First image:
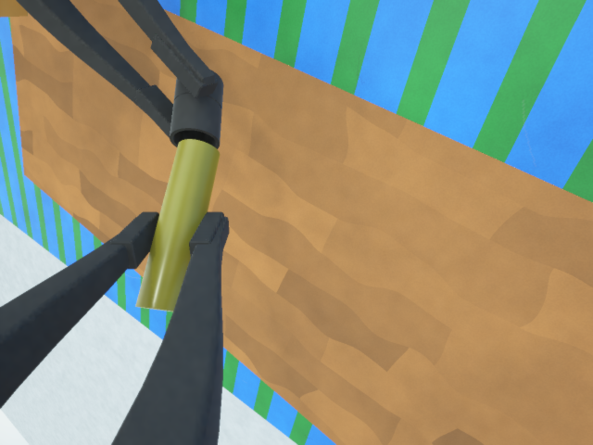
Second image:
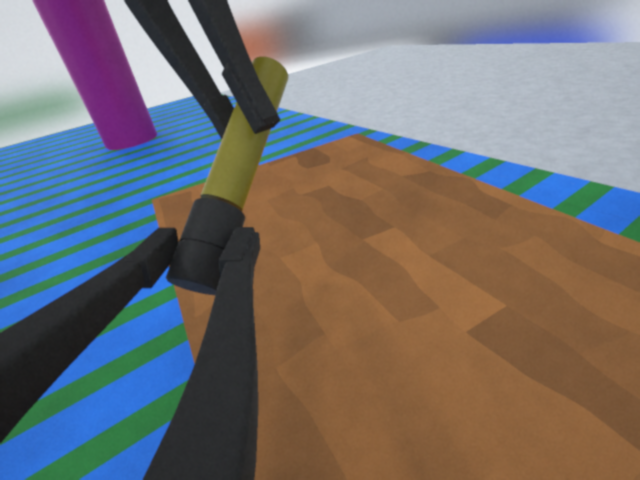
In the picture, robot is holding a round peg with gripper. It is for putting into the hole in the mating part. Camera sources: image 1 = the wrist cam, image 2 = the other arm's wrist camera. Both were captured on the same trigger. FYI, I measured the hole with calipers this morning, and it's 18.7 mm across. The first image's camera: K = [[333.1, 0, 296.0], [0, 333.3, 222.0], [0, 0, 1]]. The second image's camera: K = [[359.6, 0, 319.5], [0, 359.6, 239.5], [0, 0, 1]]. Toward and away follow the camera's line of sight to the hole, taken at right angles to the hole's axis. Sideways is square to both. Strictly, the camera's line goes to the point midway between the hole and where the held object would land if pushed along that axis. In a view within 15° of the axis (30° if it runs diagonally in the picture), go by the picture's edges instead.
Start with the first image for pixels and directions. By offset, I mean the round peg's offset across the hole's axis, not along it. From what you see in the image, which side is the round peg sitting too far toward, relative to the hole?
The right
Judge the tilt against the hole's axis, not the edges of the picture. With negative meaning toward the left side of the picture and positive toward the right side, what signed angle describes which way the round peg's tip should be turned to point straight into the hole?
-7°
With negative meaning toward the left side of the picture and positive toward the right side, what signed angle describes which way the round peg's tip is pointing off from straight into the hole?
+7°
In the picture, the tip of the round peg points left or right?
right
